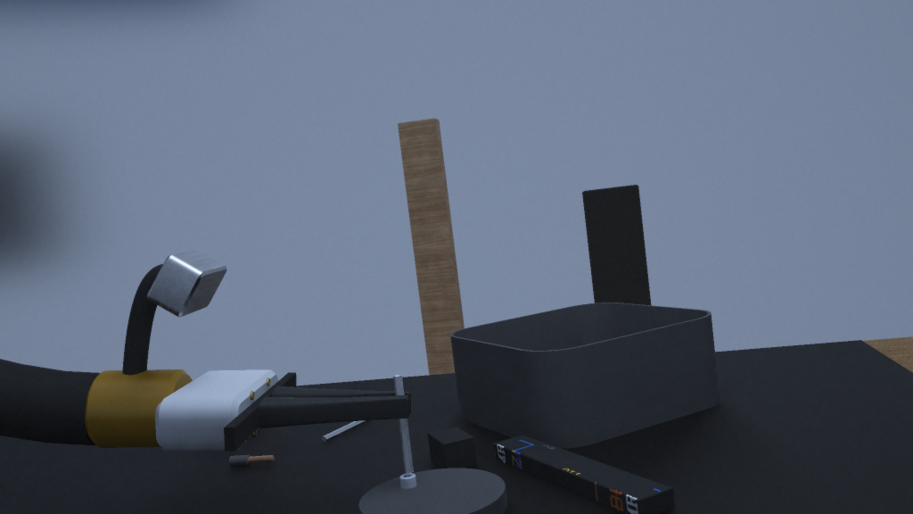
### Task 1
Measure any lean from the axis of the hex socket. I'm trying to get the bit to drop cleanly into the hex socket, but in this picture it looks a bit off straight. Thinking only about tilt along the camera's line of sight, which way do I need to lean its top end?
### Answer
Toward the camera
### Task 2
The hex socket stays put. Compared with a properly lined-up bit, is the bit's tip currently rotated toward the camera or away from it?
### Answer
The tip is rotated 4° toward the camera.
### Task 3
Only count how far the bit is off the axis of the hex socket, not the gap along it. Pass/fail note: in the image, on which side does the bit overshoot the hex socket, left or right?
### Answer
Right
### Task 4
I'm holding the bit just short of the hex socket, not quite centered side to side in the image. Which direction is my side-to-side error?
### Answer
Rightward.
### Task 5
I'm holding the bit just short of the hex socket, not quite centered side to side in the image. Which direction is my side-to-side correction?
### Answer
Leftward.
